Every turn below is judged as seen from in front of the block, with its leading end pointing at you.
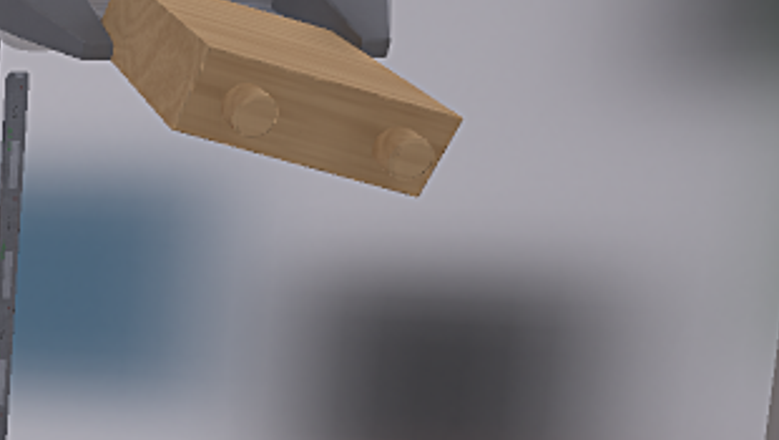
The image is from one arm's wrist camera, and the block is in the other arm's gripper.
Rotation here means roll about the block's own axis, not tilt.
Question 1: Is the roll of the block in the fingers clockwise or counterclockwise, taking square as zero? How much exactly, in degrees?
clockwise, 16 deg
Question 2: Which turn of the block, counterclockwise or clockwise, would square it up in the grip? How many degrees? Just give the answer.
counterclockwise, 16 deg
